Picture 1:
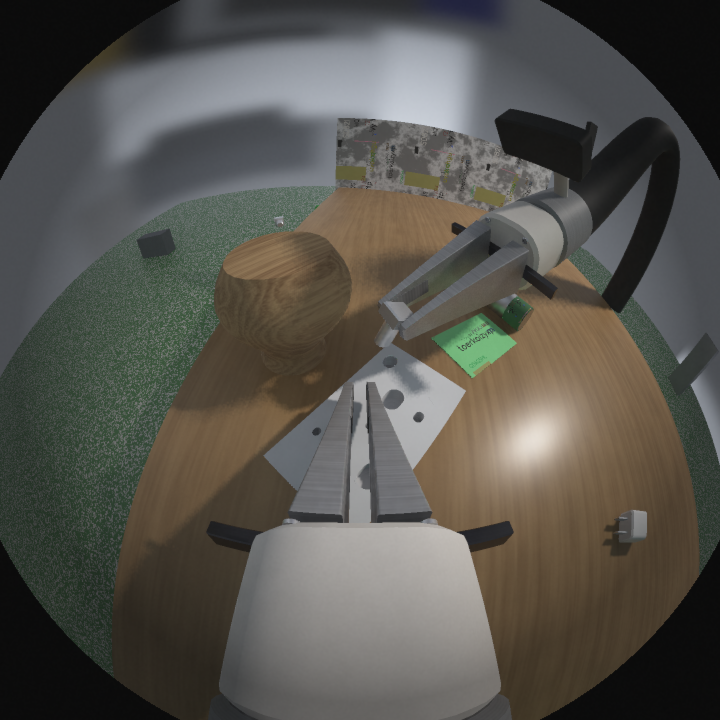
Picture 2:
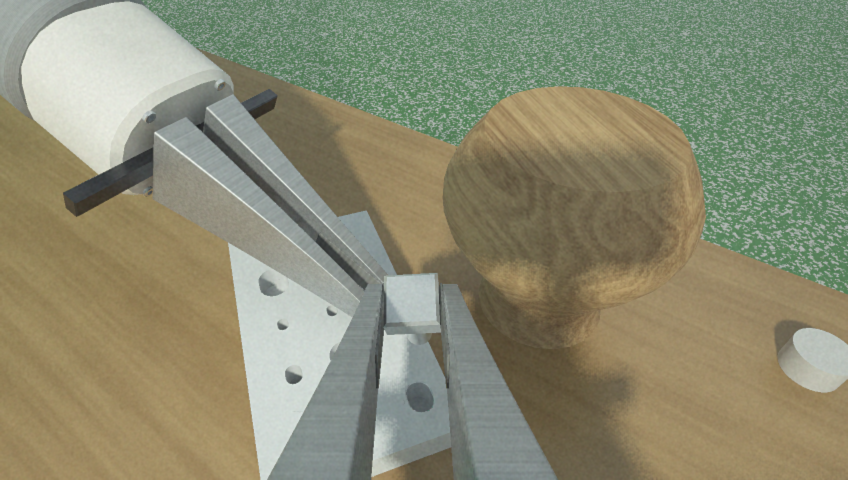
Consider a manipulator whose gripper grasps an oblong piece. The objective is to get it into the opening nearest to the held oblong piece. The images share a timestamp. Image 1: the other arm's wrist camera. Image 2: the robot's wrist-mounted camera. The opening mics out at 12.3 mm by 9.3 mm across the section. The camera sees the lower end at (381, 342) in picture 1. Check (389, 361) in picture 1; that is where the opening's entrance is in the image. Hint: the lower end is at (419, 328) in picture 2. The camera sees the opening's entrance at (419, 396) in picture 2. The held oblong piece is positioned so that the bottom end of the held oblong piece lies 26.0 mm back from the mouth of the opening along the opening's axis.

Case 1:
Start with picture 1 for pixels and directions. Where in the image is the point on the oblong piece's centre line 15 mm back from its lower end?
(391, 326)
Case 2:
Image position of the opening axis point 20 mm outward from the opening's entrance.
(394, 343)
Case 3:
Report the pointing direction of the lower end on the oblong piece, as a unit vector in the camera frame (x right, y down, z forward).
[-0.37, 0.65, 0.67]
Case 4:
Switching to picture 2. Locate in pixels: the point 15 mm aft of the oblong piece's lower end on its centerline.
(415, 313)
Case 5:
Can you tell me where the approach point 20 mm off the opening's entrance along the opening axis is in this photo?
(420, 366)
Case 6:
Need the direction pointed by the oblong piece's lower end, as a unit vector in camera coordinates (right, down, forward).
[0.10, 0.48, 0.87]
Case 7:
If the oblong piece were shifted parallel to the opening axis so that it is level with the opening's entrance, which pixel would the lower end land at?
(418, 369)
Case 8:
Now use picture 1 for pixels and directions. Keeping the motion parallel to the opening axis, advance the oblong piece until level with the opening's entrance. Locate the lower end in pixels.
(377, 367)
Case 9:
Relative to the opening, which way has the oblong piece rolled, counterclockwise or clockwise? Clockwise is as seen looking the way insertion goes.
Clockwise
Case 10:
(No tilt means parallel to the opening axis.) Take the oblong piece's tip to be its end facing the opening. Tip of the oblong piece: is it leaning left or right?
Left.
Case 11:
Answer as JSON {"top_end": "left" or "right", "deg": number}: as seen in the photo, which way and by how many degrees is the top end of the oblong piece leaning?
{"top_end": "right", "deg": 17}
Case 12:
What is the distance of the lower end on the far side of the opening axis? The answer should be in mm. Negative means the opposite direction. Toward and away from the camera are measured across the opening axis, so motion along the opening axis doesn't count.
-7.9
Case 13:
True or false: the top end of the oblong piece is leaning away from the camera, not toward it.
True
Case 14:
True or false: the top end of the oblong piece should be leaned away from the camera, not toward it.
False
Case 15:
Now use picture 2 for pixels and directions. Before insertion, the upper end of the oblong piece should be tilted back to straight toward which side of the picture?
Right
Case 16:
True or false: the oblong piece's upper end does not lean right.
true
